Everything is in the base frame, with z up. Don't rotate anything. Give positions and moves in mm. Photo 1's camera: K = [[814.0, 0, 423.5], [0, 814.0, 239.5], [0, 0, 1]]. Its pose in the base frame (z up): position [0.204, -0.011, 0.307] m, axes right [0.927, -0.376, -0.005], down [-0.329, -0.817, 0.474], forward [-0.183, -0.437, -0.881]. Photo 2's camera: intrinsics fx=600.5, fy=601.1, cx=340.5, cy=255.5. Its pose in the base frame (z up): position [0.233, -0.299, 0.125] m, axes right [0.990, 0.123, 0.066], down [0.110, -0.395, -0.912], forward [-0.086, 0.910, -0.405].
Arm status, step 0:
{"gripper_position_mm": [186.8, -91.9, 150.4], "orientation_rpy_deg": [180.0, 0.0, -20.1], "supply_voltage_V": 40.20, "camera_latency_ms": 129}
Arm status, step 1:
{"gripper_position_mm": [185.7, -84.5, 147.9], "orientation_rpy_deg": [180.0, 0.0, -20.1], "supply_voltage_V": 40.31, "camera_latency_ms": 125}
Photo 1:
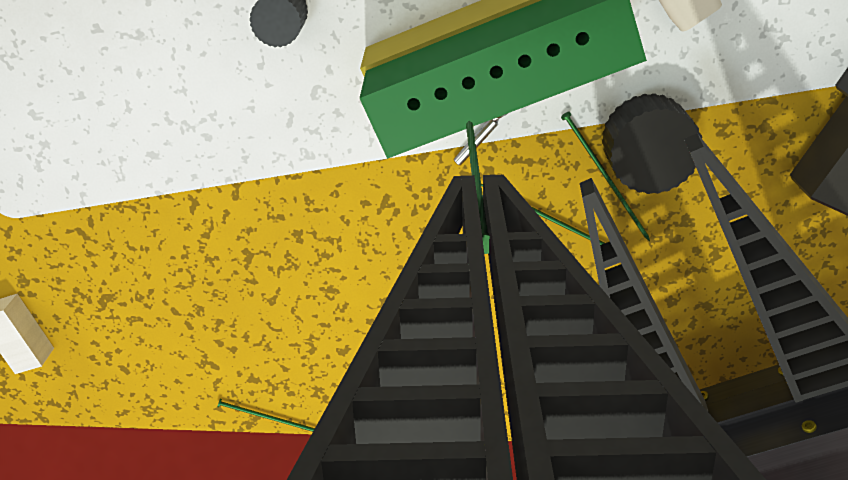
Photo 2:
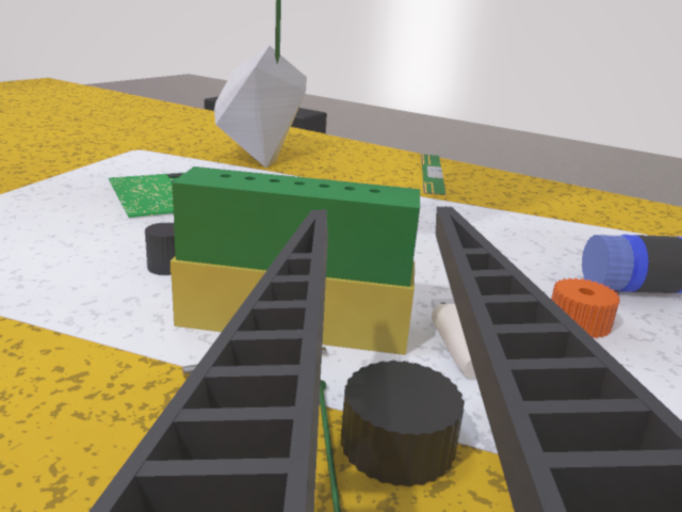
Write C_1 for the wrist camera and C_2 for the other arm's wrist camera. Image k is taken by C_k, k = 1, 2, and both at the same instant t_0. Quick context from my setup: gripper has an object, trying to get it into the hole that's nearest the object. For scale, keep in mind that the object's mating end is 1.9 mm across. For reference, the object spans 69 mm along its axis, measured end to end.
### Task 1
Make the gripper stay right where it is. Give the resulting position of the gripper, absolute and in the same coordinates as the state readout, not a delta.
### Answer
[185.7, -84.5, 147.9]
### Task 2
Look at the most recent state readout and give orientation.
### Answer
[180.0, 0.0, -20.1]
